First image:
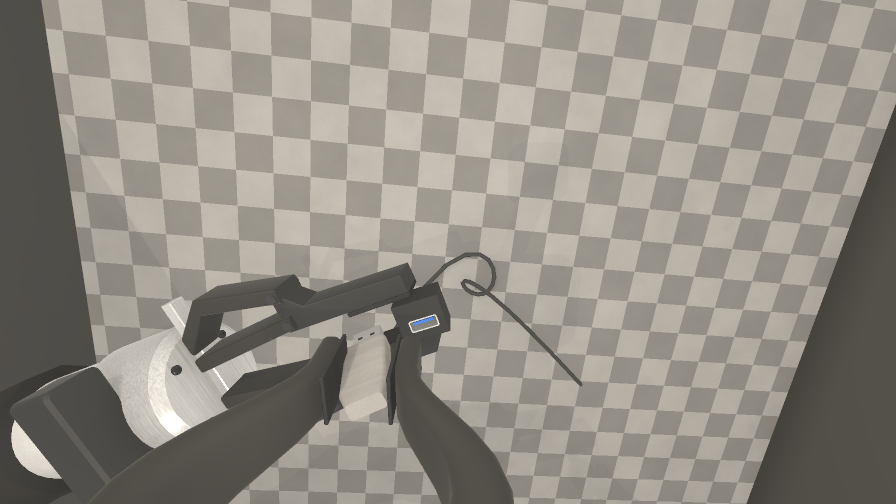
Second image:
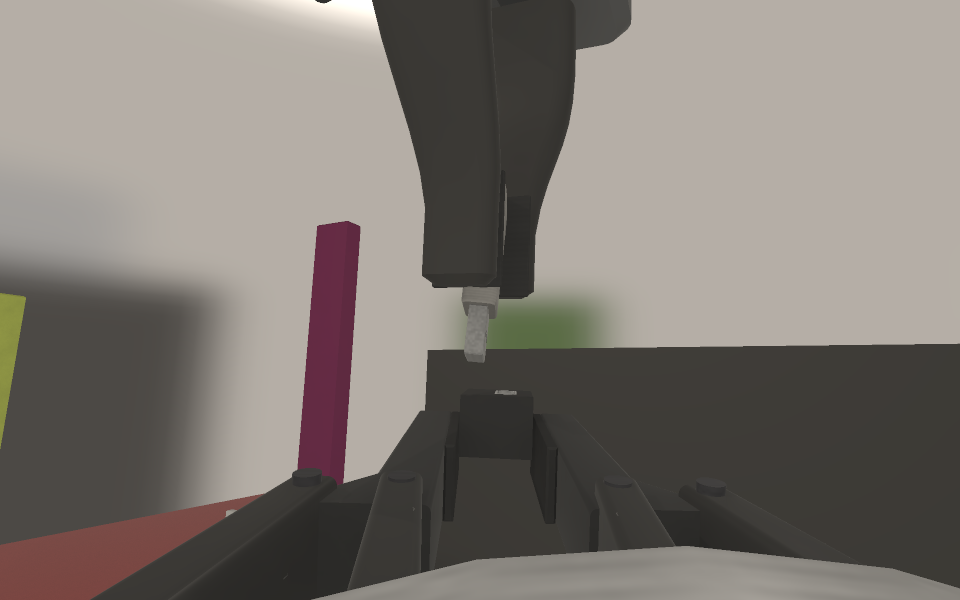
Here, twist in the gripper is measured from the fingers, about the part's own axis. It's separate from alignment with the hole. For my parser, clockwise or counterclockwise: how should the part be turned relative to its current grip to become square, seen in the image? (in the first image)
clockwise
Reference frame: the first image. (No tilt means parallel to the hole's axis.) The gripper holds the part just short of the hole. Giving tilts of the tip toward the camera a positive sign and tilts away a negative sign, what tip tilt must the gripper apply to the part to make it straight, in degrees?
+3°
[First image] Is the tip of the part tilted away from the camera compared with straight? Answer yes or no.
yes
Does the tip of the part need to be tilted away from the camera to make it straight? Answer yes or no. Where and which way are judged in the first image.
no
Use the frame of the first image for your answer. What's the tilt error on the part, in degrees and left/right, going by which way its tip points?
10° left
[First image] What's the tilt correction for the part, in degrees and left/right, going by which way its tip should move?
10° right
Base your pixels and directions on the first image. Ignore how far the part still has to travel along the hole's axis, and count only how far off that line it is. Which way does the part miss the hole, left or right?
left
